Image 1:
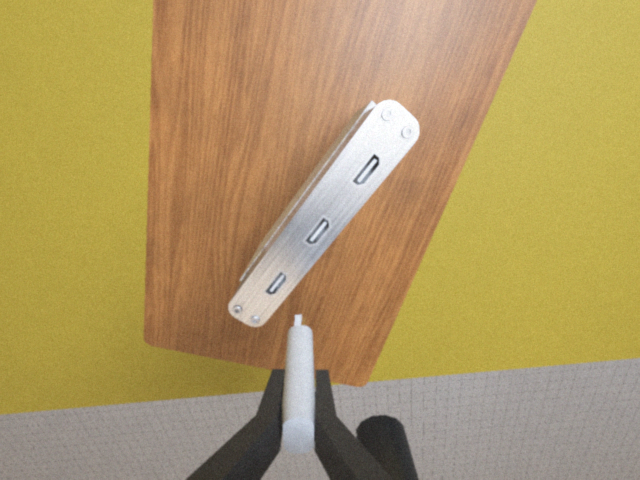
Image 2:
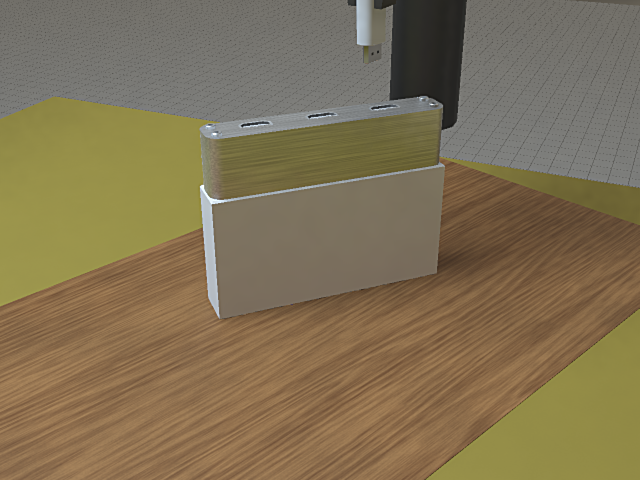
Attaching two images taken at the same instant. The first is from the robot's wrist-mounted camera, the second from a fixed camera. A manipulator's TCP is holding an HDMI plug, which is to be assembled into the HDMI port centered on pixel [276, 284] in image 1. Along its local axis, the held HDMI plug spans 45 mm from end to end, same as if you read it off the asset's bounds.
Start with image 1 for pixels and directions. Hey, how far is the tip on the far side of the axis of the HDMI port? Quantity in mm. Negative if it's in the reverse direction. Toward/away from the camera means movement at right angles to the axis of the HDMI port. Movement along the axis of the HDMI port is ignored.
7
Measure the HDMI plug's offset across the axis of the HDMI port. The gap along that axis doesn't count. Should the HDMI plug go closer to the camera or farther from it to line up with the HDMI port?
Closer
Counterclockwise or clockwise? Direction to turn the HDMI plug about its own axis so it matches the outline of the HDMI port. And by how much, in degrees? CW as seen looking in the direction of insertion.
37 deg clockwise
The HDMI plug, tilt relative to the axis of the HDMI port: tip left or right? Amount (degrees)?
4 deg left
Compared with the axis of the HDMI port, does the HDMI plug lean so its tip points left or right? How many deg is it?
4 deg left
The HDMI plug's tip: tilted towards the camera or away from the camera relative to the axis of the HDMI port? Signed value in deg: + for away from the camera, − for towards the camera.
-2
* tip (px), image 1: [300, 326]
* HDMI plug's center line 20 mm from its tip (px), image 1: [300, 364]
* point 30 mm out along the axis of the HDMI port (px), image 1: [264, 323]
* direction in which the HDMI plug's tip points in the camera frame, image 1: [-0.05, -0.41, 0.91]
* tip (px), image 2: [371, 60]
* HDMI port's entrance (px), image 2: [383, 107]
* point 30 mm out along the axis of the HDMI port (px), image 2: [385, 48]
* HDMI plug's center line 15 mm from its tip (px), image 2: [371, 31]
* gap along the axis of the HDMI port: 20 mm
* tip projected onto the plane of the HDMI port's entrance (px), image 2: [370, 97]
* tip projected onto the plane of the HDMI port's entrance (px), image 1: [303, 301]
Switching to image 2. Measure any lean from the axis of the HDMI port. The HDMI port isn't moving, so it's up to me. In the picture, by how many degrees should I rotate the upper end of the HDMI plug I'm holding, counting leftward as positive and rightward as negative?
-2°
